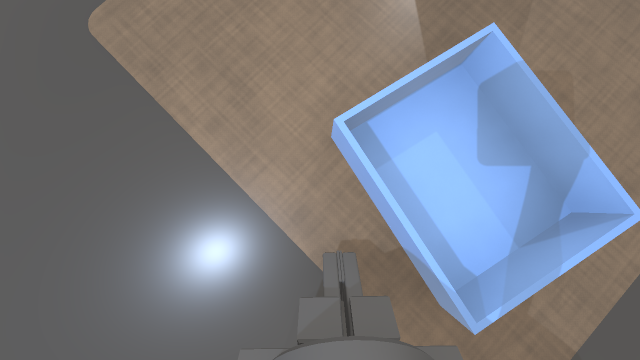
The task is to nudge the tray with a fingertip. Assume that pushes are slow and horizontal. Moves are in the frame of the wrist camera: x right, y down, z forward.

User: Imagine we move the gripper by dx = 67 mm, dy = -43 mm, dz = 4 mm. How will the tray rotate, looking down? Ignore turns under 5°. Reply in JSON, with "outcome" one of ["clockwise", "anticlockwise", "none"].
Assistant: {"outcome": "none"}

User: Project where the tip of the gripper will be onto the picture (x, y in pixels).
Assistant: (444, 189)

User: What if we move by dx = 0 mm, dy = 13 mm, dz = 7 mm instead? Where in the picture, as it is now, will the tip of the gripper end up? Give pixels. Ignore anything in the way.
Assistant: (337, 276)
